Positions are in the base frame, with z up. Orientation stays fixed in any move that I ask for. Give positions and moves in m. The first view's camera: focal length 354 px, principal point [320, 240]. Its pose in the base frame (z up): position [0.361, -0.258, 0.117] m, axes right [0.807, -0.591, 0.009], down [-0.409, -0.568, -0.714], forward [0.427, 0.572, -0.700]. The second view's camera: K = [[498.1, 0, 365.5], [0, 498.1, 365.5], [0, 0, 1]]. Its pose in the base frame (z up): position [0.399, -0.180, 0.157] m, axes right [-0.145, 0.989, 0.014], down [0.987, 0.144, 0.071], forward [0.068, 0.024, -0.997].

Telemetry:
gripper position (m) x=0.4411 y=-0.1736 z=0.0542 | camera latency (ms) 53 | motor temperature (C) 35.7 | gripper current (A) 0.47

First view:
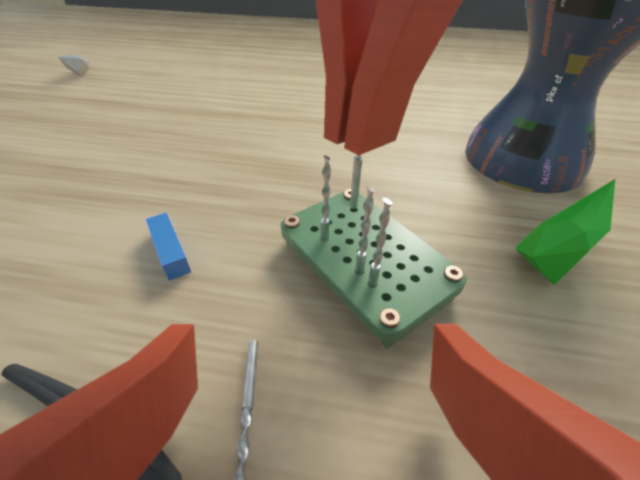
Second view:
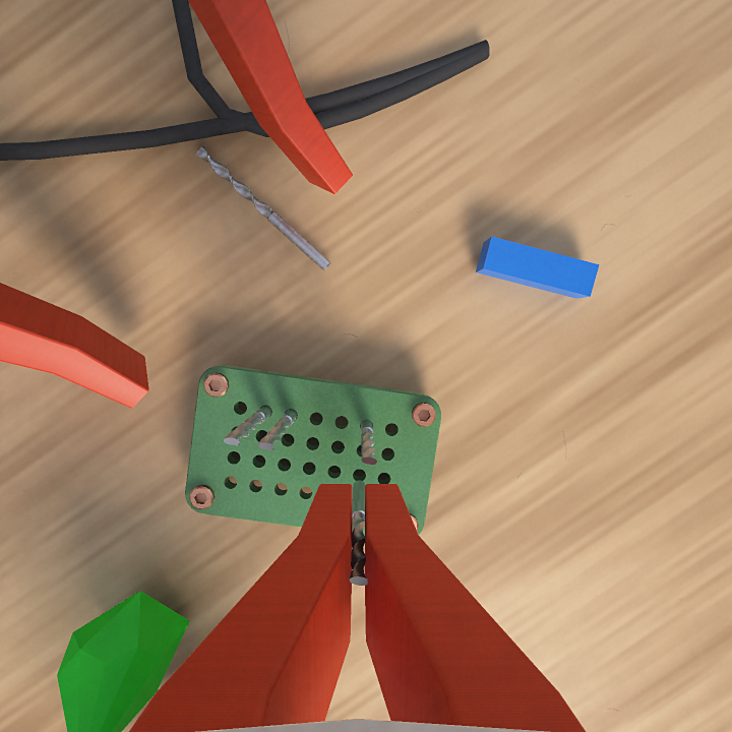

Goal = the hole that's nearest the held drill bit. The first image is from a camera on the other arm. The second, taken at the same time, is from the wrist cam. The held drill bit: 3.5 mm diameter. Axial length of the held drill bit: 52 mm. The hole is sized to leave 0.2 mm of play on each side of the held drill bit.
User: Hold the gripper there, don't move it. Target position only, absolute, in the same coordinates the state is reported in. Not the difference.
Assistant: x=0.4411 y=-0.1736 z=0.0542
